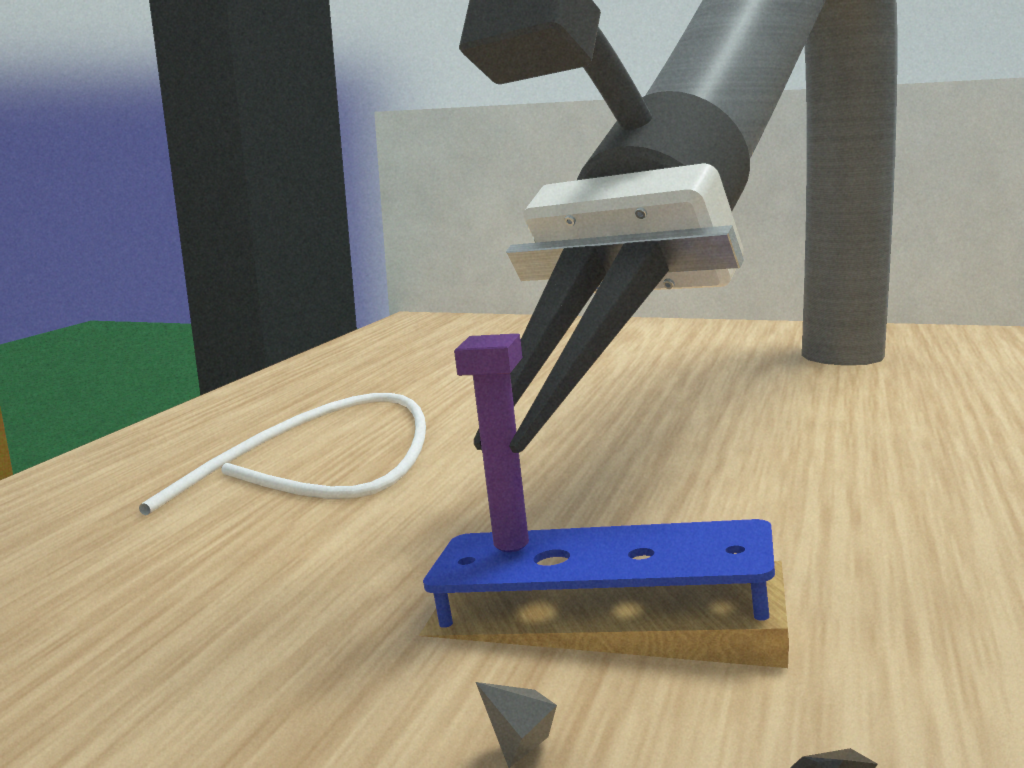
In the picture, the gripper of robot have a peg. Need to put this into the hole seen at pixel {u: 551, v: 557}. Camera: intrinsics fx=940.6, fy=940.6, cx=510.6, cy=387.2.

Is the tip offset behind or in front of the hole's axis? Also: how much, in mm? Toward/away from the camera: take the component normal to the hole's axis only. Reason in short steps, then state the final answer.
Tip at (511, 546), hole at (551, 557)
Gap along the axis ≈ 2.9 mm
Pushed straight in, it lands at (512, 553)
Its miss has a component of 9.8 px away from the viewer
Scale that way ≈ 1.11 px/mm
Offset = 9.8 / 1.11 = 8.8 mm
Final answer: 8.8 mm behind
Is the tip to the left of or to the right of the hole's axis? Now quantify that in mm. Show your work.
Tip at (511, 546), hole at (551, 557)
Gap along the axis ≈ 2.9 mm
Pushed straight in, it lands at (512, 553)
Its miss has a component of 37.7 px to the left
Scale that way ≈ 2.75 px/mm
Offset = 37.7 / 2.75 = 13.7 mm
Final answer: 13.7 mm left
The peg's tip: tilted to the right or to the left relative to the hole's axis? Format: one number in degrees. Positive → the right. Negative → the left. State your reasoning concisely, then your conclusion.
Tip at (511, 546)
50 mm back along its center line: (496, 417)
If it were straight, that would be at (490, 416)
The difference has a component of 5.7 px to the right
At about 2.83 px/mm, that's 5.7 / 2.83 = 2.0 mm
Its back end leans asin(2.0 / 50) = 2° that way, so its tip points to the left
Final answer: -2
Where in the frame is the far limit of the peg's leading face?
(511, 540)
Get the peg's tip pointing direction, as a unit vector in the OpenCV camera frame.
[0.11, 0.95, 0.28]
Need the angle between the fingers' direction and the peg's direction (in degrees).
63
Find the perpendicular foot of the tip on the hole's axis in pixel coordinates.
(550, 549)
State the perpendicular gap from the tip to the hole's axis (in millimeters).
16.3
